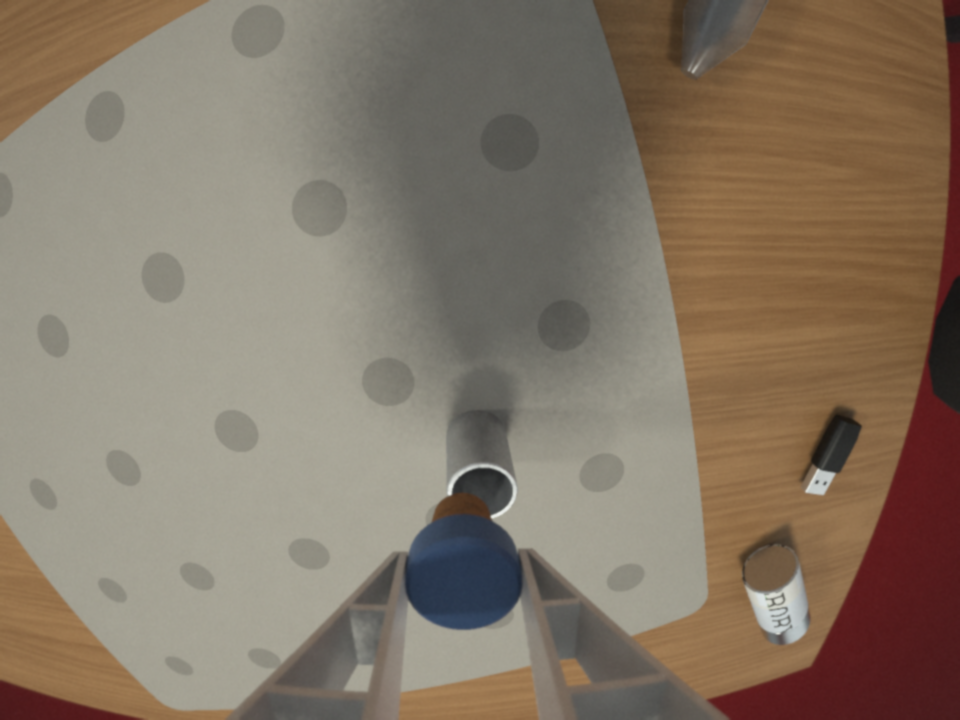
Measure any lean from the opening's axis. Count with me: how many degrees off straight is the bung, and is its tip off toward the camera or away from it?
10 degrees, away from the camera.
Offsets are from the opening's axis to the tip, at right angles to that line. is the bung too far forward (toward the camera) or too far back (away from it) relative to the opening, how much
too far forward, 7 mm
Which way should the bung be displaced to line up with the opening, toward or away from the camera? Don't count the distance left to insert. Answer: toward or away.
away
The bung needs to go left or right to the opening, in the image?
Right
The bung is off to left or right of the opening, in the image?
Left
